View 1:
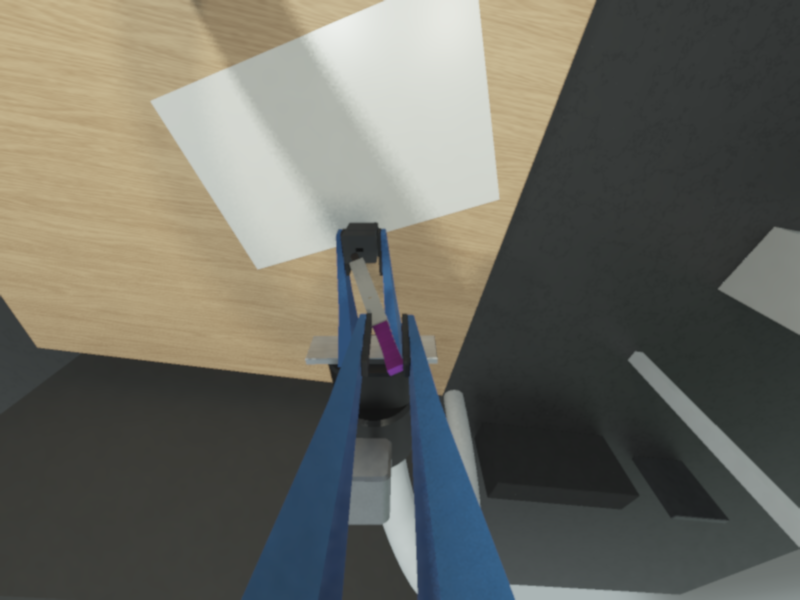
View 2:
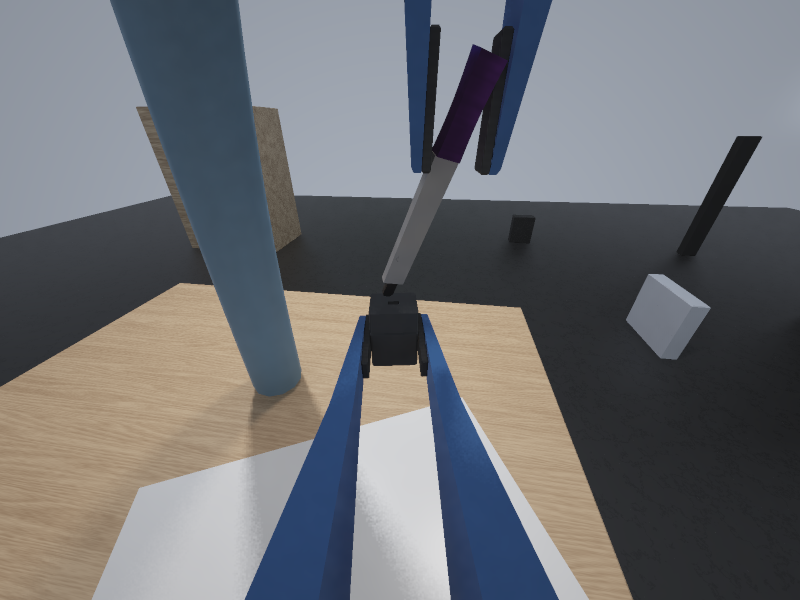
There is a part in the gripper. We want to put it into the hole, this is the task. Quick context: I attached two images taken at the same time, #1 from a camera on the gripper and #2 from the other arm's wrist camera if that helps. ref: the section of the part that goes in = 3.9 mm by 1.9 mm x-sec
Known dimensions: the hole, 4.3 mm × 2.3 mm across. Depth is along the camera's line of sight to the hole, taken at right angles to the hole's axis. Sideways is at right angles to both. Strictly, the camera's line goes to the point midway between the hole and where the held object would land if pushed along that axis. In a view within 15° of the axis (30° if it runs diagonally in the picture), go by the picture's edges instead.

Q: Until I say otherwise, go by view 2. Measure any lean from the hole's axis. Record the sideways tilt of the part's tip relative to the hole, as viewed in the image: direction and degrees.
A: Left, 19°
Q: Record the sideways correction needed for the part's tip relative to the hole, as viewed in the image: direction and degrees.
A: Right, 19°
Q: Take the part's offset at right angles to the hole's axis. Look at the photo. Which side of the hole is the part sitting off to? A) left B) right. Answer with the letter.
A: A
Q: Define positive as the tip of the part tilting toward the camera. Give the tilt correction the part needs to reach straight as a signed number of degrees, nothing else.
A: 16
